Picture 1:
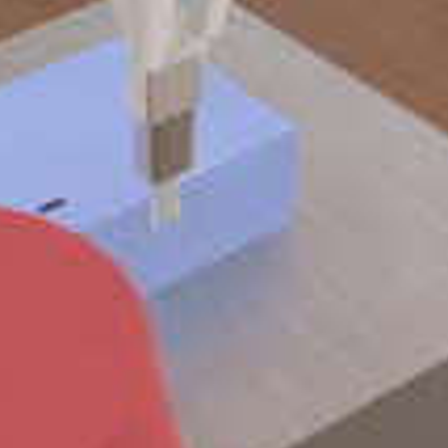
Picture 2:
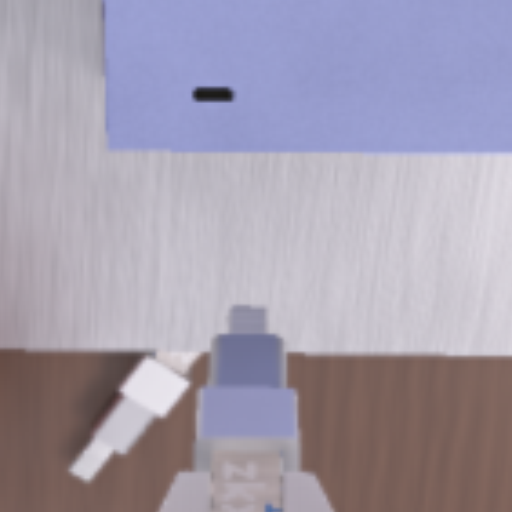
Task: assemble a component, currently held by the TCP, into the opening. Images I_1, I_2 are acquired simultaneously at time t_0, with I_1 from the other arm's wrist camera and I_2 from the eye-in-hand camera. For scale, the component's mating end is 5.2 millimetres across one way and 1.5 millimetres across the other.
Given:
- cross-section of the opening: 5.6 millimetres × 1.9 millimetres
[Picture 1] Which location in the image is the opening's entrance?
(51, 205)

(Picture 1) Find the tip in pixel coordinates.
(163, 220)

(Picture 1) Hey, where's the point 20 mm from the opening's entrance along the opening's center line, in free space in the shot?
(47, 114)

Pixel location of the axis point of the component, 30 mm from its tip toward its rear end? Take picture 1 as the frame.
(165, 68)

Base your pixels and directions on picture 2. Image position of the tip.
(248, 310)

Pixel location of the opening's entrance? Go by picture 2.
(213, 94)

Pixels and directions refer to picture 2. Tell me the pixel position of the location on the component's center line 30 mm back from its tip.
(246, 445)

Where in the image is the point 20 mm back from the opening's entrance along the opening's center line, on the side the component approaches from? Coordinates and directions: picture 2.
(208, 152)

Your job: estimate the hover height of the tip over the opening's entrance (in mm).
11 mm

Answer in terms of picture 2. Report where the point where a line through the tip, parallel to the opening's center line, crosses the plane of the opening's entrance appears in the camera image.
(248, 272)

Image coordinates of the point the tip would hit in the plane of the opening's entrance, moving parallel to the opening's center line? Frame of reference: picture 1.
(162, 271)

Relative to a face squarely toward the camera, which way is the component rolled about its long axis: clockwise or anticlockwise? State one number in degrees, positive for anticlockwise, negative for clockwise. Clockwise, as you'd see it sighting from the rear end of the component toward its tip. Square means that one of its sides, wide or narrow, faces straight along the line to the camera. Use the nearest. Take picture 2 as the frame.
0

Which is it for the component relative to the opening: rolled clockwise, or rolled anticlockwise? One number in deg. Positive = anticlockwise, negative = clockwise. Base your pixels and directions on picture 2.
0

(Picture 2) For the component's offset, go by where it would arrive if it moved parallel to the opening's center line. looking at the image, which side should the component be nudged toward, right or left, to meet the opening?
left

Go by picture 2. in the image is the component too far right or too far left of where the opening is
too far right

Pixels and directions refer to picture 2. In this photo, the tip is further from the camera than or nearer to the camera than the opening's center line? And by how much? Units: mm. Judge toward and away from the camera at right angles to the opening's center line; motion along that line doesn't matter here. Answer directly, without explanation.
further, 26 mm

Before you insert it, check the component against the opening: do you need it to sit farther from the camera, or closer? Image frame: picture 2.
Closer

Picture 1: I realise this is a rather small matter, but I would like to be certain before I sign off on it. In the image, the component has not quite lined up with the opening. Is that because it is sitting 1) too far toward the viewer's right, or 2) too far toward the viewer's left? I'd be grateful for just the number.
1
